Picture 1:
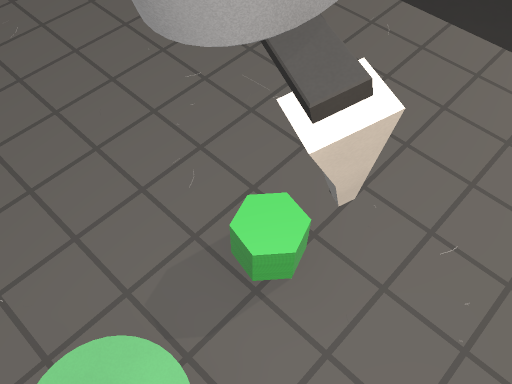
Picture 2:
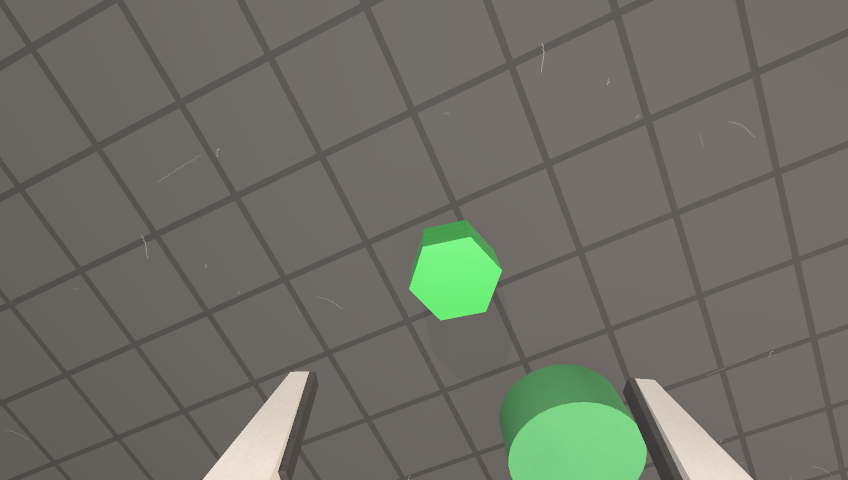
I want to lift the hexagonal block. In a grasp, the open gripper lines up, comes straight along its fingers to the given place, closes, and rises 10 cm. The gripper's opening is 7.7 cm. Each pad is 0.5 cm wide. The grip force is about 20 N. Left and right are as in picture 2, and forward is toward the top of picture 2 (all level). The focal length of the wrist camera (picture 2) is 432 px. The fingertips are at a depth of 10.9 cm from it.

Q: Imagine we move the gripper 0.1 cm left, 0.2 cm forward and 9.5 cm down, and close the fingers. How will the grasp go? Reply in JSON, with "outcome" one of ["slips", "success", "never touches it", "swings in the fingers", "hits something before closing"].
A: {"outcome": "success"}

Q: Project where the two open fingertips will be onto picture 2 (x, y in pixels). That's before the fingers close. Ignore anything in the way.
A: [368, 248] and [535, 251]

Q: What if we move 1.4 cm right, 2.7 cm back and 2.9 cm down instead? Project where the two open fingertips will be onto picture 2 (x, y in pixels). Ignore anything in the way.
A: [388, 396] and [620, 401]

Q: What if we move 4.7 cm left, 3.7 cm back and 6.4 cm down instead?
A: [252, 359] and [434, 363]

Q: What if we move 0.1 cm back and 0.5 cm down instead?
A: [322, 368] and [615, 374]

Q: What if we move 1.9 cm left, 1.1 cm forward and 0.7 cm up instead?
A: [223, 355] and [559, 362]

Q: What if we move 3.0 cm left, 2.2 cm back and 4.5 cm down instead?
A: [272, 353] and [482, 357]

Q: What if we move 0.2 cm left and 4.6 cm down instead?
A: [346, 299] and [564, 303]

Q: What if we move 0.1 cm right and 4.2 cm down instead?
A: [351, 304] and [576, 308]
